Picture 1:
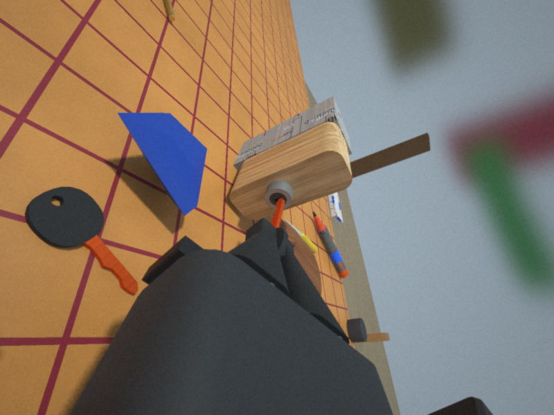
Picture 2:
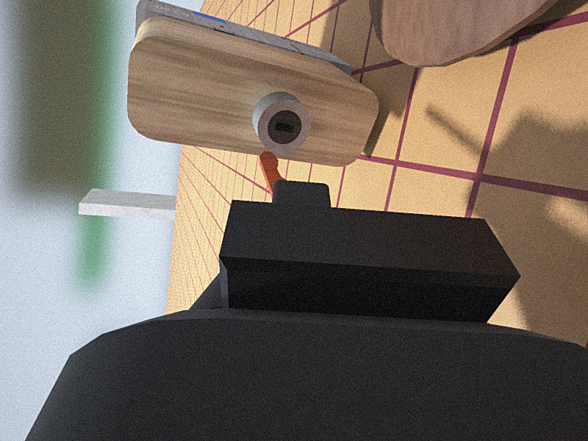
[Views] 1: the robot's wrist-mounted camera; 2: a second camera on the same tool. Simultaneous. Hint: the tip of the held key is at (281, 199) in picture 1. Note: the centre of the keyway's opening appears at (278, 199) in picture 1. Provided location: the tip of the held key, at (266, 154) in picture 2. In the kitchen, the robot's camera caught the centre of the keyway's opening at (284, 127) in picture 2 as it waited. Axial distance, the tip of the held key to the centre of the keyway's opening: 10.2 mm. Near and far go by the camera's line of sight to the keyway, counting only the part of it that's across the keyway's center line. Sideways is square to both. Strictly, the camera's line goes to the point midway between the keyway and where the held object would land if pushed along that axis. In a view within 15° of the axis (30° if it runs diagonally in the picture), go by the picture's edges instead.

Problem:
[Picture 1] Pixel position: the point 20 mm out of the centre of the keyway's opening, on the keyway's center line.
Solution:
(274, 220)

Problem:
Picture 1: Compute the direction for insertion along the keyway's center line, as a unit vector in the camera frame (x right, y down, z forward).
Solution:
[0.13, -0.67, 0.73]

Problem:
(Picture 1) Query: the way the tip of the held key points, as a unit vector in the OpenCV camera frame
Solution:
[0.17, -0.62, 0.77]

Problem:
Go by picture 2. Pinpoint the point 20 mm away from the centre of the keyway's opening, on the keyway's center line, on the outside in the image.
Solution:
(301, 153)

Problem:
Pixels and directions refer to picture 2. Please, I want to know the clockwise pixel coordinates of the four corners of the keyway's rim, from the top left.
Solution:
(276, 122), (294, 125), (292, 133), (274, 129)

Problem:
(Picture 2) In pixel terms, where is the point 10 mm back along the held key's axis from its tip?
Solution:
(273, 170)

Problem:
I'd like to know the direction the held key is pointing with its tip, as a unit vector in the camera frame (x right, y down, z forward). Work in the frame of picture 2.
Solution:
[-0.26, -0.64, 0.73]

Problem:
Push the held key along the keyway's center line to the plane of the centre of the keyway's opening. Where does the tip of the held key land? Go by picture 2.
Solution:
(260, 141)

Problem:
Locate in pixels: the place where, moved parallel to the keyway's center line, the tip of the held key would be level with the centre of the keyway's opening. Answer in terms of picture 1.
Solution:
(282, 189)

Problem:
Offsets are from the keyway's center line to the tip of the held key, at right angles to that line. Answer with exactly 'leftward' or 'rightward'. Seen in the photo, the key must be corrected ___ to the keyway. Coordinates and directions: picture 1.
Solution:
leftward

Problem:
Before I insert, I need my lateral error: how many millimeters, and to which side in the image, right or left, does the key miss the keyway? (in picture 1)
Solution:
1.9 mm, right

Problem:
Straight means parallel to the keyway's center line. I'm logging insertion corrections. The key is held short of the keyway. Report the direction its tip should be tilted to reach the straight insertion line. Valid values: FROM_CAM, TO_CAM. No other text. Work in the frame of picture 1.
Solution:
TO_CAM

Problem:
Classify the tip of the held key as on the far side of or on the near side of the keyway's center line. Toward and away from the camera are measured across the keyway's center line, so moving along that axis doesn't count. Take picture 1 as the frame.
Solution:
Near side

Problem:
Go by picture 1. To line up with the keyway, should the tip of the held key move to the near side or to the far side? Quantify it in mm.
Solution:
9.4 mm to the far side

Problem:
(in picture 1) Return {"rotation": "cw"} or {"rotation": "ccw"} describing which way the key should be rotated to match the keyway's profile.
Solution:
{"rotation": "cw"}

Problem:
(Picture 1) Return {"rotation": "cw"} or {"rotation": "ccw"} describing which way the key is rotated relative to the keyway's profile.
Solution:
{"rotation": "ccw"}

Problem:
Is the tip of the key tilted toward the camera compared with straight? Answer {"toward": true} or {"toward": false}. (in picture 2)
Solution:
{"toward": true}

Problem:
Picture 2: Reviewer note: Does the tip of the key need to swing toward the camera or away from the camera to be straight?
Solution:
The tip needs to swing 3° away from the camera.
